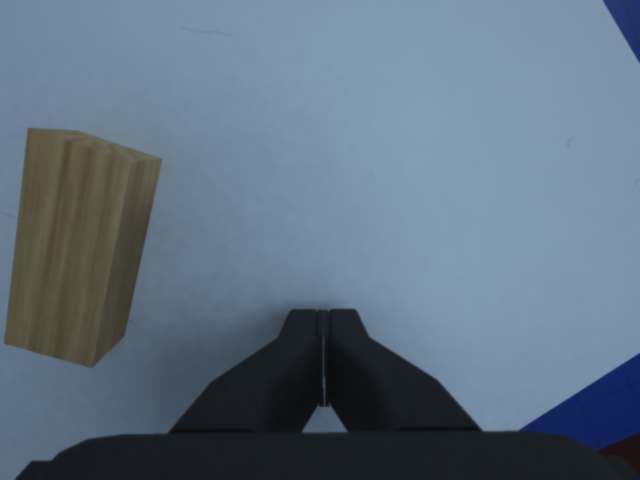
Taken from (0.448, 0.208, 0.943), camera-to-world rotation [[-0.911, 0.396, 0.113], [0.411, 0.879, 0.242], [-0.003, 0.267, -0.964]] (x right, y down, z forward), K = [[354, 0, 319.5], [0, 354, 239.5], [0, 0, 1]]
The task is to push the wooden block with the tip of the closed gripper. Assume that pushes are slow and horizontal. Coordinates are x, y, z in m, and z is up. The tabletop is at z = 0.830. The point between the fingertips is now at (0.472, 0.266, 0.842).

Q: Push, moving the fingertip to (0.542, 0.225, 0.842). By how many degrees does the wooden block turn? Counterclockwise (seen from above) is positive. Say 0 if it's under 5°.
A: -38

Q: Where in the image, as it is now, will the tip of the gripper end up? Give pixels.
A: (70, 319)

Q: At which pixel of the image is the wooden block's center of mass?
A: (84, 249)

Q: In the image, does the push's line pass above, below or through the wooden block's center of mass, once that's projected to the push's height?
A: Below it

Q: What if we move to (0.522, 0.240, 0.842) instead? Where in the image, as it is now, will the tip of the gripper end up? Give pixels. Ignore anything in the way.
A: (150, 335)
